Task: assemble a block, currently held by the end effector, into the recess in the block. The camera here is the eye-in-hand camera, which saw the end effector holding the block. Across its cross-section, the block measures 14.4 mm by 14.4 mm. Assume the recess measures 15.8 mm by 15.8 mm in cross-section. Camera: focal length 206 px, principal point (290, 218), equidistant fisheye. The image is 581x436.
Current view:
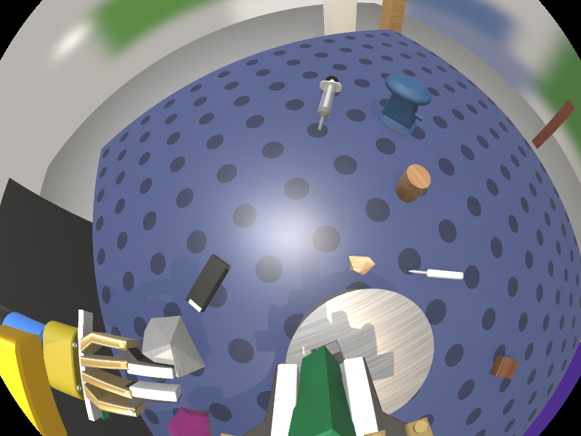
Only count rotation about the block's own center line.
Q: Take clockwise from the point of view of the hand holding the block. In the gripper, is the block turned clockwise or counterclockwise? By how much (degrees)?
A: counterclockwise, 31.3°
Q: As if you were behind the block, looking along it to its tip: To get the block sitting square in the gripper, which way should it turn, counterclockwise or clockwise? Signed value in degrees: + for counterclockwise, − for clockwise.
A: -31.3
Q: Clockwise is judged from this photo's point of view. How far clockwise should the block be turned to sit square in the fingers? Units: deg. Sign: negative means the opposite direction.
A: +31.3
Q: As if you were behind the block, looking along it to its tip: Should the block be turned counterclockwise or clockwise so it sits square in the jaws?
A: clockwise
